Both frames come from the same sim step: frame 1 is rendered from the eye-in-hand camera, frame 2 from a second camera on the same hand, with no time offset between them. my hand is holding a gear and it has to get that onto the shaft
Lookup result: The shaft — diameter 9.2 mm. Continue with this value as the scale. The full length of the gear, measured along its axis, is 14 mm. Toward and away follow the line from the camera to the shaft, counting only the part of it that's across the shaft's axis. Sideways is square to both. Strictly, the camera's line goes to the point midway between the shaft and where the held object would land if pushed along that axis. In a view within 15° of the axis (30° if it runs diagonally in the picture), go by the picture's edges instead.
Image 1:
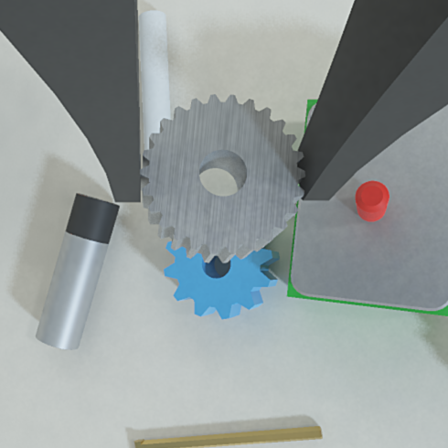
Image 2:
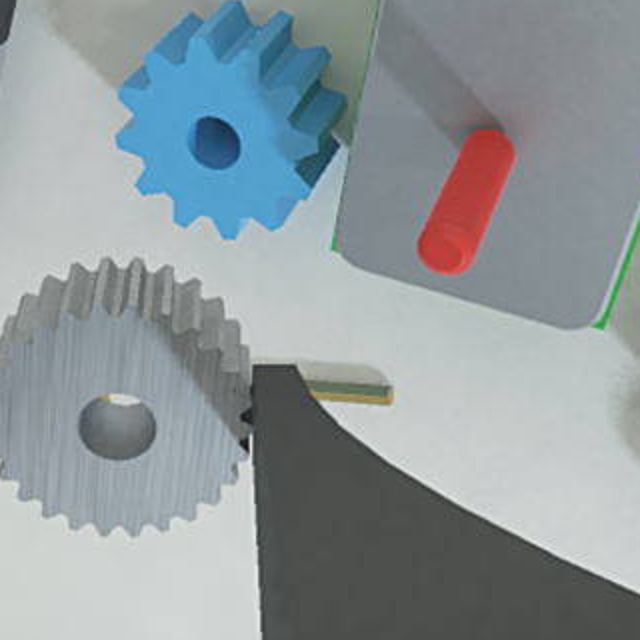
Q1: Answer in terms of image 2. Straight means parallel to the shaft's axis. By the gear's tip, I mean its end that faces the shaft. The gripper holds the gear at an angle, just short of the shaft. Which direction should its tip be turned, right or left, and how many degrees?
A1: Right, 16 degrees
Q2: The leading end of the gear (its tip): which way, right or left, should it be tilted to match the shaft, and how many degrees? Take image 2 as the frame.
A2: Right, 16°
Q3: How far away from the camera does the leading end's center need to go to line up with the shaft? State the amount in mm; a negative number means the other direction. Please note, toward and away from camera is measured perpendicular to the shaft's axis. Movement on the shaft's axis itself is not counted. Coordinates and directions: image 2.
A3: -15
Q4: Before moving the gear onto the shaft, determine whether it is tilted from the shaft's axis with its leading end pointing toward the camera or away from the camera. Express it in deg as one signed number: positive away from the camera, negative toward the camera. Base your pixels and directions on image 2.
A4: 14
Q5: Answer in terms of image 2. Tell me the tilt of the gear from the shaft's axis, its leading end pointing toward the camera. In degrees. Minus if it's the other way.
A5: -14
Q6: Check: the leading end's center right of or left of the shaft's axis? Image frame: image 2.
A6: Left
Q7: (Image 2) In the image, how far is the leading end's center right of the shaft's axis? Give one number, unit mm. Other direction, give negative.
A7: -32
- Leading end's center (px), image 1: (215, 189)
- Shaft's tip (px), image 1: (372, 195)
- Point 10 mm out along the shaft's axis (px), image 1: (372, 191)
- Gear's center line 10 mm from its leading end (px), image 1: (220, 178)
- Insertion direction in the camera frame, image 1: [0.35, 0.02, 0.93]
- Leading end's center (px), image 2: (123, 373)
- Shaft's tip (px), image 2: (443, 255)
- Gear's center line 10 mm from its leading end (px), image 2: (119, 410)
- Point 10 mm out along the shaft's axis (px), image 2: (428, 287)
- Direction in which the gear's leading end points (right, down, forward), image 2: [0.00, -0.52, 0.86]
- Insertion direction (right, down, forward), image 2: [0.35, -0.57, 0.75]
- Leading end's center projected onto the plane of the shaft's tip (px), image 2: (230, 224)
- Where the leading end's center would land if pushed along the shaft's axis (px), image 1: (249, 207)
